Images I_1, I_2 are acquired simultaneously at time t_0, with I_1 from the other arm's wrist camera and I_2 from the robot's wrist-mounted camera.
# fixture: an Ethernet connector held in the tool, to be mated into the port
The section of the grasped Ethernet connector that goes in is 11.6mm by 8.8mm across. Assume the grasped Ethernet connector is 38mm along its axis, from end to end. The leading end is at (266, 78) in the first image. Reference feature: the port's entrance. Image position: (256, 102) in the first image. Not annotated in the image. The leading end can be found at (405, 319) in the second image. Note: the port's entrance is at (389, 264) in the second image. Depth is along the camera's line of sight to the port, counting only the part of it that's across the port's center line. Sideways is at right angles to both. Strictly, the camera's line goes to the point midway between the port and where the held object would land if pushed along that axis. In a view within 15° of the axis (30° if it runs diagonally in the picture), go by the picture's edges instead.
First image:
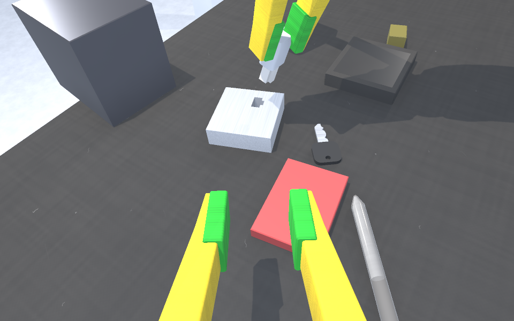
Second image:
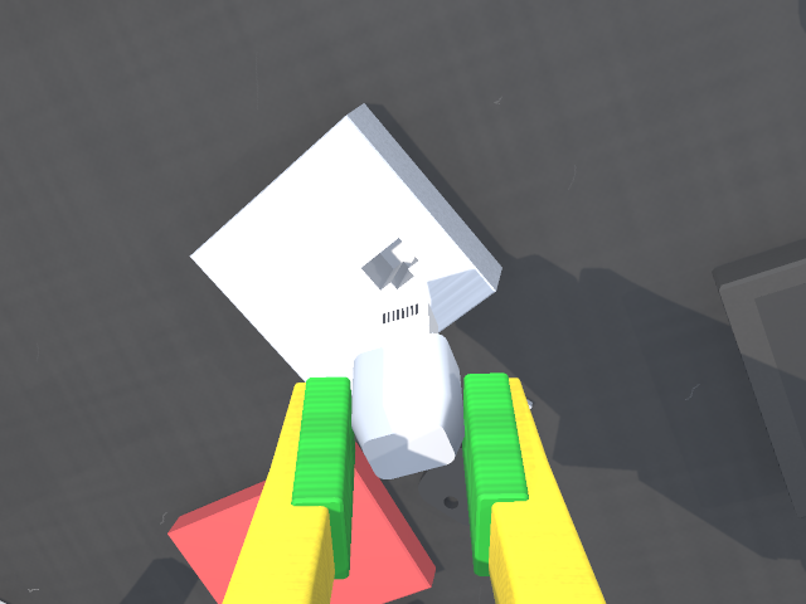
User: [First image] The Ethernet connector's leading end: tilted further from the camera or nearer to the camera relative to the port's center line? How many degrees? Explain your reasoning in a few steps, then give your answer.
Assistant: Leading end at (266, 78)
10 mm back along its center line: (269, 67)
If it were straight, that would be at (265, 67)
The difference has a component of 0.6 px nearer to the camera
At about 0.79 px/mm, that's 0.6 / 0.79 = 0.8 mm
Its rear end leans asin(0.8 / 10) = 5° that way, so its leading end points further from the camera
Answer: 5° further

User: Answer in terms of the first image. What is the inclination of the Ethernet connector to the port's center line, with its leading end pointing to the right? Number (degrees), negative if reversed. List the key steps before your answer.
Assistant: Leading end at (266, 78)
10 mm back along its center line: (269, 67)
If it were straight, that would be at (265, 67)
The difference has a component of 3.9 px to the right
At about 1.34 px/mm, that's 3.9 / 1.34 = 2.9 mm
Its rear end leans asin(2.9 / 10) = 17° that way, so its leading end points to the left
Answer: -17

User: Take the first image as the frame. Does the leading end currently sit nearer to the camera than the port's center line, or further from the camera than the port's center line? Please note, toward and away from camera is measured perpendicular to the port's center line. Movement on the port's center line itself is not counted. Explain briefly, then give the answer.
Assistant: The first image: leading end at (266, 78), port at (256, 102)
The second image: leading end at (405, 319), port at (389, 264)
Let g be the gap along the axis, d the offset away from the first image's camera, and s the offset to the right in the first image
s ≈ 8.8 mm
In the first image it looks 17.7 mm out along the axis: 0.76 g + 0.65 d - 0.01 s = 17.7
In the second image it looks 7.8 mm out along the axis: 0.39 g - 0.92 d + 0.04 s = 7.8
Solving: g = 22.3 mm, d = 1.3 mm
Answer: Further

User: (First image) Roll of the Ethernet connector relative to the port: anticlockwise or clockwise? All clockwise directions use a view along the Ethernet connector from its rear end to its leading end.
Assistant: Clockwise

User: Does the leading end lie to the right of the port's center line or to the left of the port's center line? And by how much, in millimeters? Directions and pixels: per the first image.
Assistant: 8.8 mm right

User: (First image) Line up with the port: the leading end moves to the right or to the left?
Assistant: Left
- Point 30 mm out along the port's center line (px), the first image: (254, 71)
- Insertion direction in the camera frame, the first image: [0.06, 0.64, 0.76]
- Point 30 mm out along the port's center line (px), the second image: (358, 314)
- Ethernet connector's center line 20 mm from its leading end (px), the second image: (407, 383)
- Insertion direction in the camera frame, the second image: [0.19, -0.37, 0.91]
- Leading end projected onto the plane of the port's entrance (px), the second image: (424, 282)
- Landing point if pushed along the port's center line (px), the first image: (267, 100)

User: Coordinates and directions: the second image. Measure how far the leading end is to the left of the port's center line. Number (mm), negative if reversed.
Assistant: -8.9

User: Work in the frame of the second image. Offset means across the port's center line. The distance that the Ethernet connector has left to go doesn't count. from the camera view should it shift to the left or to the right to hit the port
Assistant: to the left
